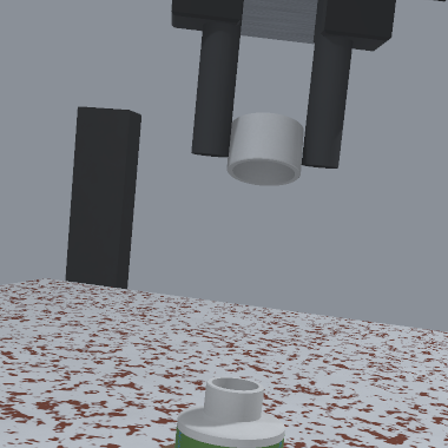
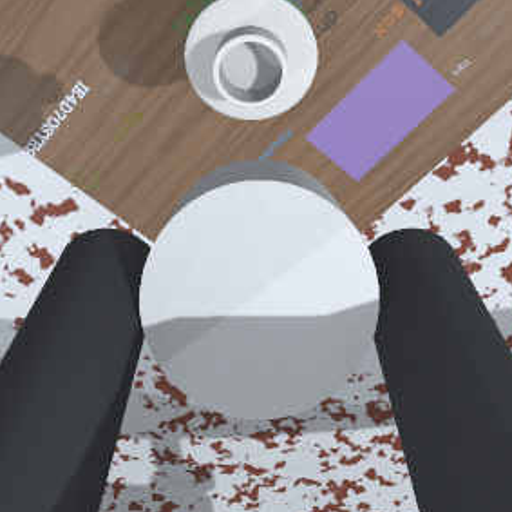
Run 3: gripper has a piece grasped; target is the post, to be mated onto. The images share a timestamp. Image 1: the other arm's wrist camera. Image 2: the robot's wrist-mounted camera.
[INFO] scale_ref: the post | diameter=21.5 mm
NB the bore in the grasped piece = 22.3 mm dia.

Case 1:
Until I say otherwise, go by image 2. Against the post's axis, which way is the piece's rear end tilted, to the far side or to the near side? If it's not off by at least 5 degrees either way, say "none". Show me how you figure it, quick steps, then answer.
Leading end at (257, 252)
10 mm back along its center line: (258, 278)
If it were straight, that would be at (257, 302)
The difference has a component of 21.6 px to the near side
At about 6.71 px/mm, that's 21.6 / 6.71 = 3.2 mm
Its rear end leans asin(3.2 / 10) = 19° that way, so its leading end points to the far side
Final answer: near side
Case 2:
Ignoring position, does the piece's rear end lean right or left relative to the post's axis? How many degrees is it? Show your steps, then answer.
Leading end at (257, 252)
10 mm back along its center line: (258, 278)
If it were straight, that would be at (257, 302)
The difference has a component of 0.5 px right
At about 8.16 px/mm, that's 0.5 / 8.16 = 0.1 mm
Its rear end leans asin(0.1 / 10) = 1° that way, so its leading end points left
Final answer: right, 1 degree
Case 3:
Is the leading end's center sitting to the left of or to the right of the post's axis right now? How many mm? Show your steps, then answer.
Leading end at (257, 252), post at (250, 72)
Gap along the axis ≈ 77.8 mm
Pushed straight on, it lands at (258, 79)
Its miss has a component of 8.0 px right
Scale that way ≈ 3.6 px/mm
Offset = 8.0 / 3.6 = 2.2 mm
Final answer: right, 2.2 mm
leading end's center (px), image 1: (263, 172)
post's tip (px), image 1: (235, 384)
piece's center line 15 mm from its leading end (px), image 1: (266, 133)
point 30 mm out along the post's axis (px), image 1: (243, 304)
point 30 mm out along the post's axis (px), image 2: (248, 113)
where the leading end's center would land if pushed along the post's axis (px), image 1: (241, 385)
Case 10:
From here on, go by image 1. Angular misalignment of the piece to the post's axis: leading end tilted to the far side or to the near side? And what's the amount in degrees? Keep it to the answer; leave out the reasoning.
near side, 19 degrees
